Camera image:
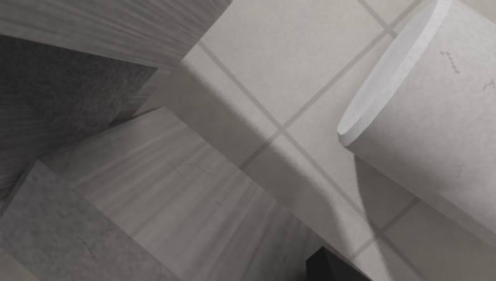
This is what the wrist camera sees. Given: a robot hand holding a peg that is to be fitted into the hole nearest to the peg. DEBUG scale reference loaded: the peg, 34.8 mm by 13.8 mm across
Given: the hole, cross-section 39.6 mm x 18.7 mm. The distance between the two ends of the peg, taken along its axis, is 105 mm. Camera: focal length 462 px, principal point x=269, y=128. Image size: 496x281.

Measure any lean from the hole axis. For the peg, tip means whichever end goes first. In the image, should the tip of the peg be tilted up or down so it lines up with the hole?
up
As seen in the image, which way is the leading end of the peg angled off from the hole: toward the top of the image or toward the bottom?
bottom
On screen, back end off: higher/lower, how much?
Higher, 3°
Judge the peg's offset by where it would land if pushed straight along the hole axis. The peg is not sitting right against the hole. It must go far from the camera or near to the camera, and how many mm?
Near to the camera, by 21.2 mm.
